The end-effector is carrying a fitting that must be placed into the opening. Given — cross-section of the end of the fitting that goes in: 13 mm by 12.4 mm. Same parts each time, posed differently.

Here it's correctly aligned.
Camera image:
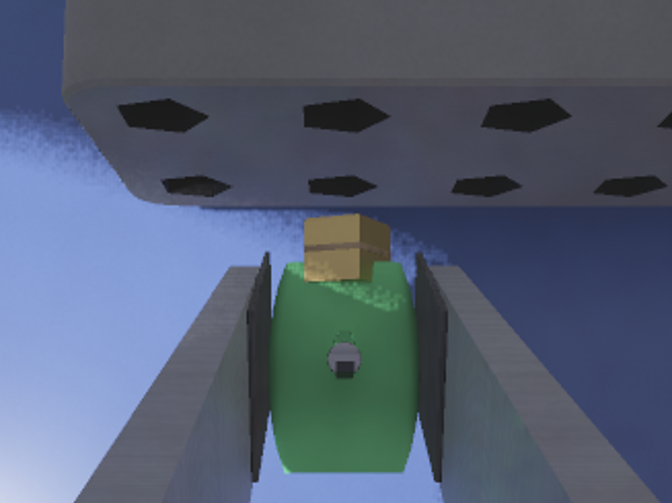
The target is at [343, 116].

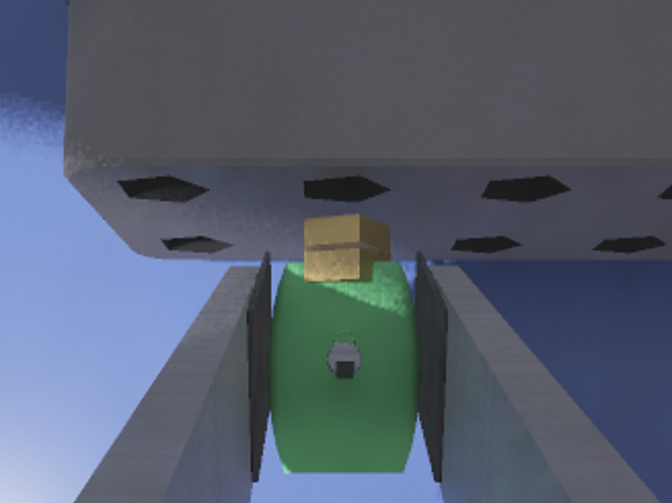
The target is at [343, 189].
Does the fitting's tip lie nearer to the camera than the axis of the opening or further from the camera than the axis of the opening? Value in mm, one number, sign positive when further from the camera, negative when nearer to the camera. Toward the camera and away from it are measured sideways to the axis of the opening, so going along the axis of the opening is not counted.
-2
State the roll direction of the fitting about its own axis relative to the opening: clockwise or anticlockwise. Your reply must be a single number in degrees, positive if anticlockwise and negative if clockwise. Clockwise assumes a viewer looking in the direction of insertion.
0
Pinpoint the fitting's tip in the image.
[343, 225]
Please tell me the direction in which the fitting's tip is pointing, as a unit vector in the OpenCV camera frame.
[0.00, -0.99, 0.13]
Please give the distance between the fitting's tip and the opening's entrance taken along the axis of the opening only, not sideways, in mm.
6

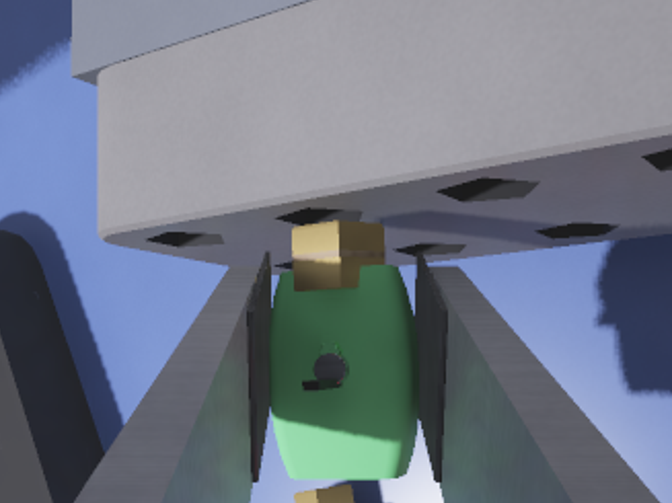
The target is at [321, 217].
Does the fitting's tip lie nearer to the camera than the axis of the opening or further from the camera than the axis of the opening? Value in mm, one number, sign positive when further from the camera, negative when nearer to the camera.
-4
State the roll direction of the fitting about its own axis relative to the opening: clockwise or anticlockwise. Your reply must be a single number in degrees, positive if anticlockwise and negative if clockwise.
-16
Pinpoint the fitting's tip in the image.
[337, 227]
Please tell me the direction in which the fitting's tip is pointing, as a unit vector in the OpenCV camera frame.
[-0.04, -1.00, 0.02]
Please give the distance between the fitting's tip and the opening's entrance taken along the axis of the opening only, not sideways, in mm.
2

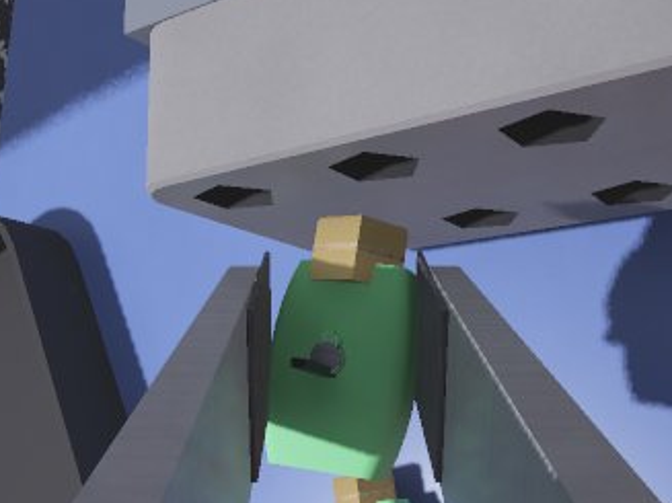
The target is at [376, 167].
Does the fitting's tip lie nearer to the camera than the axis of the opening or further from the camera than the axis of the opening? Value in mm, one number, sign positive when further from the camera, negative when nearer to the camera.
+1
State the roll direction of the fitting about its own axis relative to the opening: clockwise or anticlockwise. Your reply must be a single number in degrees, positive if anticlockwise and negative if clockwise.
-12
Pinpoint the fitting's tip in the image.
[364, 226]
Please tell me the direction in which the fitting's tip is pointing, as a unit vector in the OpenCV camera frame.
[0.15, -0.98, 0.11]
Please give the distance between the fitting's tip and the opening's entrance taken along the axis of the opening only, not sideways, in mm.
9

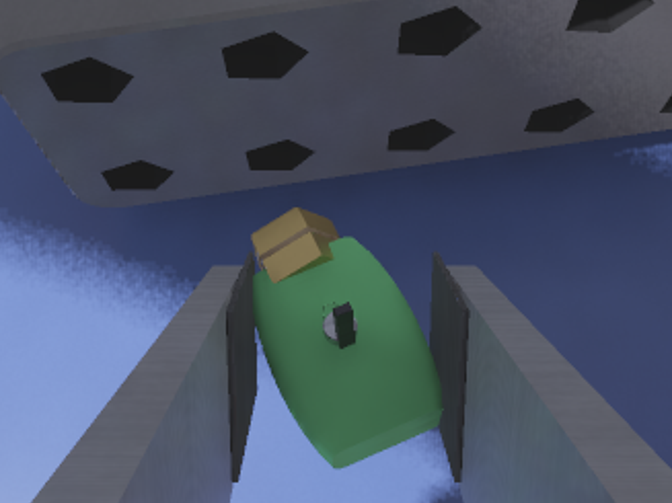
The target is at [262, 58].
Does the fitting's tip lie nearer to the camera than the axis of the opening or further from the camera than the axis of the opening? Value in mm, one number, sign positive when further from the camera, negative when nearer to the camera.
+5
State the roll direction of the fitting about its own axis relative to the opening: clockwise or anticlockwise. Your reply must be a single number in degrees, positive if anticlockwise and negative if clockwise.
0
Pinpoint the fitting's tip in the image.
[287, 234]
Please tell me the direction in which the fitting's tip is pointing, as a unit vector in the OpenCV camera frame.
[-0.40, -0.82, 0.41]
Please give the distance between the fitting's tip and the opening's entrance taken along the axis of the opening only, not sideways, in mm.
27

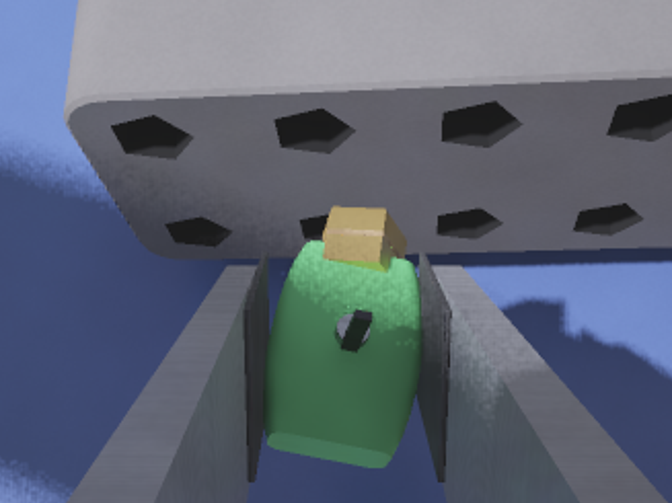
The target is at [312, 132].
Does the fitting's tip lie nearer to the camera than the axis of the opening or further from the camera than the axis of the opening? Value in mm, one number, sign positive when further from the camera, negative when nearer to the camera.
-6
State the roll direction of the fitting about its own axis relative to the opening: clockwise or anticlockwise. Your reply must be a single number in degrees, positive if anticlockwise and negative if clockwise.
-14
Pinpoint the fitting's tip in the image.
[363, 227]
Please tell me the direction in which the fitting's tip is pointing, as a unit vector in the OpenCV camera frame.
[0.15, -0.89, 0.44]
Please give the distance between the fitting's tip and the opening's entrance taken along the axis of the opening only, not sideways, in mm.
20

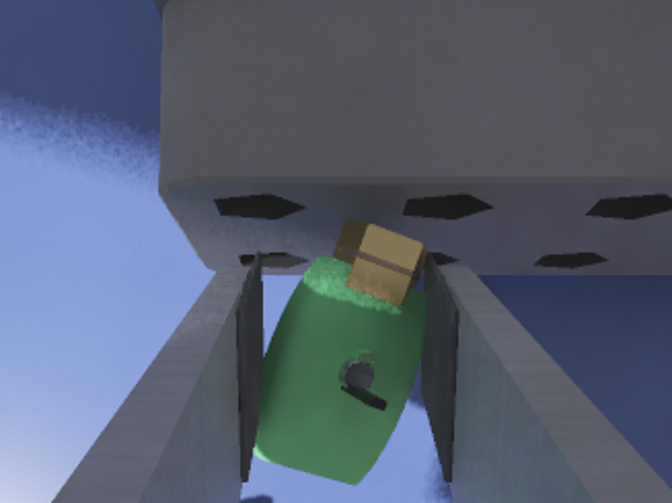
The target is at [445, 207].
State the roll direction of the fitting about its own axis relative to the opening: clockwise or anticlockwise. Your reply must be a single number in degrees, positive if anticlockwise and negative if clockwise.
-25
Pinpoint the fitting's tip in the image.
[390, 234]
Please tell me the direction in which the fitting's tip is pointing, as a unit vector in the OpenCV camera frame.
[0.35, -0.94, -0.05]
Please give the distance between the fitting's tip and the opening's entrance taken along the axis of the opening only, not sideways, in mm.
4

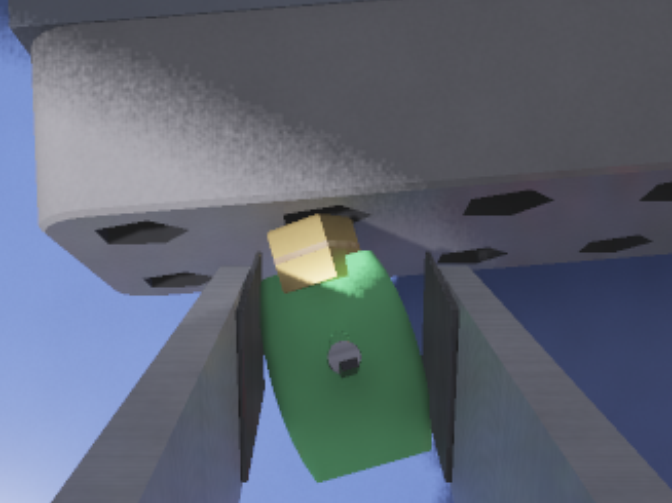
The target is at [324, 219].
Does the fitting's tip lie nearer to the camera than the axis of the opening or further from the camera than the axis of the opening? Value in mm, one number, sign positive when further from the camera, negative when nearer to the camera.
-1
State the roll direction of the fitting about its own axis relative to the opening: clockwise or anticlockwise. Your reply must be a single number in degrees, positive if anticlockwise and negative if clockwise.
0
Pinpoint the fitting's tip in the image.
[304, 228]
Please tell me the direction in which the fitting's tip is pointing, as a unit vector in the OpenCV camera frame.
[-0.27, -0.95, 0.13]
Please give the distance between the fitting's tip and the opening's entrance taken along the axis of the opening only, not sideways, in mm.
1
